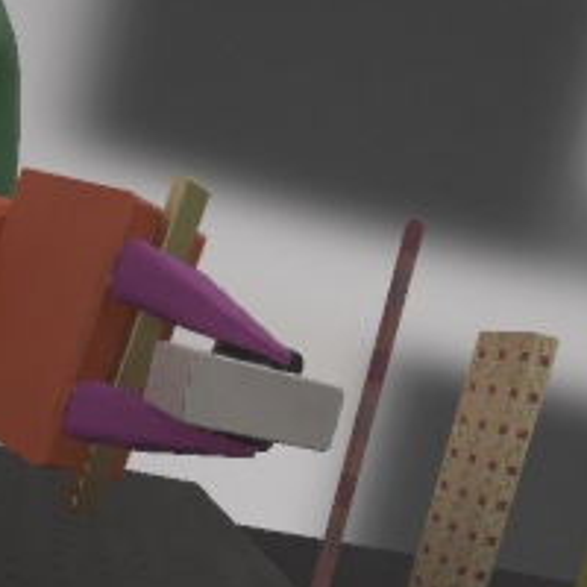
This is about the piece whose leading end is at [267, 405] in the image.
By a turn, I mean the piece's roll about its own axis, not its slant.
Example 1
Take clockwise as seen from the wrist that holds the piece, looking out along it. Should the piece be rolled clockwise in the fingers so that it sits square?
No
